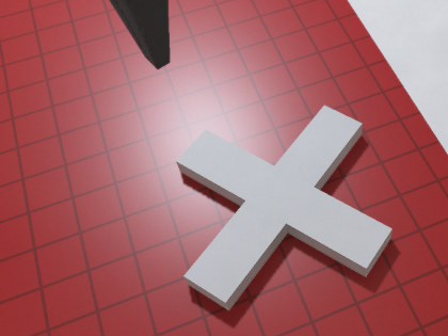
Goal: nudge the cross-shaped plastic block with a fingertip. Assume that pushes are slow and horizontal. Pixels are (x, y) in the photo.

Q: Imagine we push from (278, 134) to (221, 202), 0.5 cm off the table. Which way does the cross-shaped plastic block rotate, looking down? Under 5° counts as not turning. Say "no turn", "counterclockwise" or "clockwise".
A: counterclockwise
